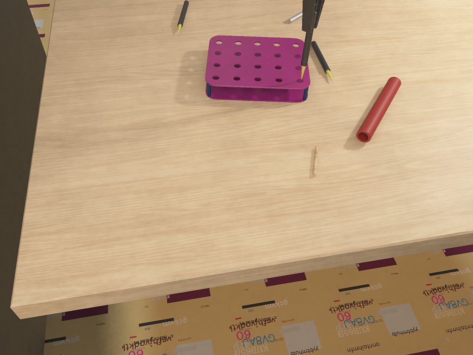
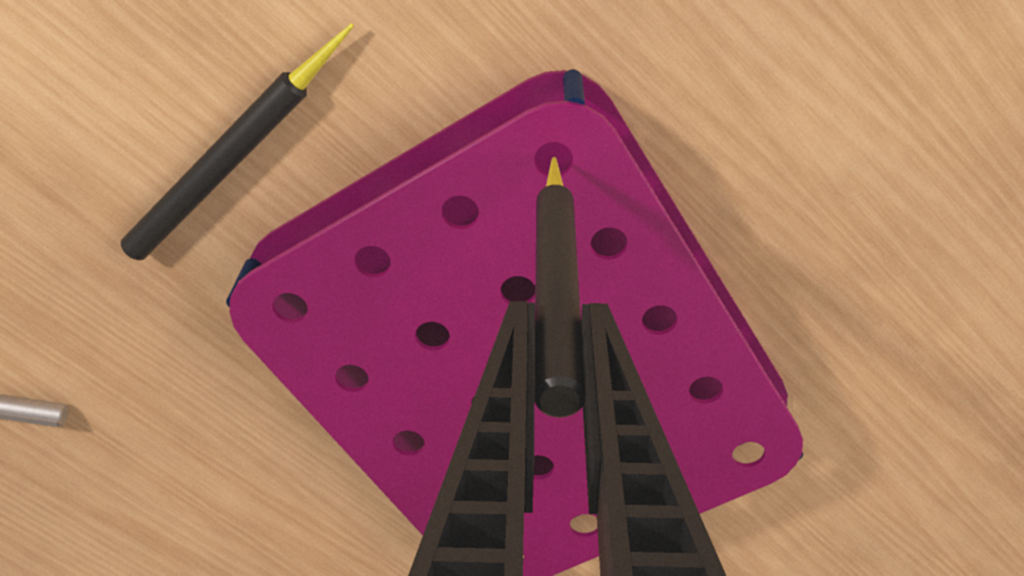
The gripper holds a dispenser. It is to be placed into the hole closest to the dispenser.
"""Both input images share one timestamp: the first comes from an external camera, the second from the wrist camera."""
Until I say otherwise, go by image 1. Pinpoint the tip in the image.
[301, 78]
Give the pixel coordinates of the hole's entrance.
[299, 80]
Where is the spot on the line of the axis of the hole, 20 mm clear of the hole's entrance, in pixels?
[301, 68]
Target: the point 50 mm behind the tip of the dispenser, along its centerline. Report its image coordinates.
[307, 45]
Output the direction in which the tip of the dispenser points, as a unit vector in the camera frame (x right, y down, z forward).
[-0.03, 0.65, 0.76]
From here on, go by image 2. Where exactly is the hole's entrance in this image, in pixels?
[553, 159]
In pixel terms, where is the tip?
[554, 159]
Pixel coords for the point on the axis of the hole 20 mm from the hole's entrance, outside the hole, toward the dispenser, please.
[554, 196]
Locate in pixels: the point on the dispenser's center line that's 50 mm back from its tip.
[556, 262]
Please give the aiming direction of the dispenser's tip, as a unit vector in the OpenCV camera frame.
[0.03, -0.52, 0.86]
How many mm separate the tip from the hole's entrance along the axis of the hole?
3.6 mm
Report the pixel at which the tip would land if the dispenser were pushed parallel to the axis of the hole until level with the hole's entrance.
[553, 153]
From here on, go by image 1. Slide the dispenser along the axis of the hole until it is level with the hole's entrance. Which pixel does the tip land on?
[301, 81]
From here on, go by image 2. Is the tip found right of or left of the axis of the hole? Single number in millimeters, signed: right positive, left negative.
0.1
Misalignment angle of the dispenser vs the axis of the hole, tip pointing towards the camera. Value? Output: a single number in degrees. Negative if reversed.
0
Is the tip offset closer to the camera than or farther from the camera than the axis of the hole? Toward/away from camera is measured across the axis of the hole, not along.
closer
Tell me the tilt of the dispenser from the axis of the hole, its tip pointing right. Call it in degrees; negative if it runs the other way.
0
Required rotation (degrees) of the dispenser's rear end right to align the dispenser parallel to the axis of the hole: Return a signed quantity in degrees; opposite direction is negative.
0
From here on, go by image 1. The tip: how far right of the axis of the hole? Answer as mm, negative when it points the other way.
1.7
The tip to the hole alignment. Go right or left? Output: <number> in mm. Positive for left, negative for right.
1.7
